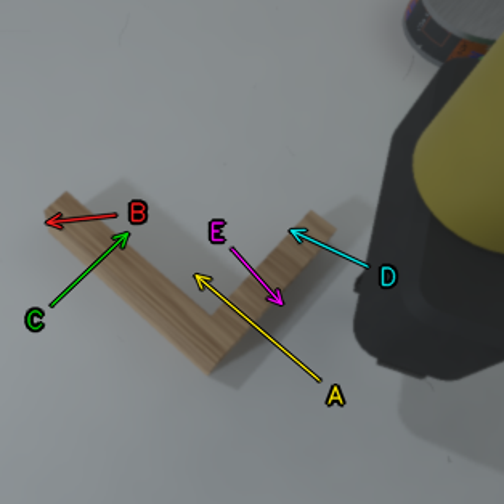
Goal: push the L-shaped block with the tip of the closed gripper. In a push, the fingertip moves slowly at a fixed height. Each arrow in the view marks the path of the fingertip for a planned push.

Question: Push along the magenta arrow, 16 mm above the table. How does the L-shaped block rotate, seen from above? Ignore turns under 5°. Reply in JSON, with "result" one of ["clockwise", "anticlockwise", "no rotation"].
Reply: {"result": "clockwise"}
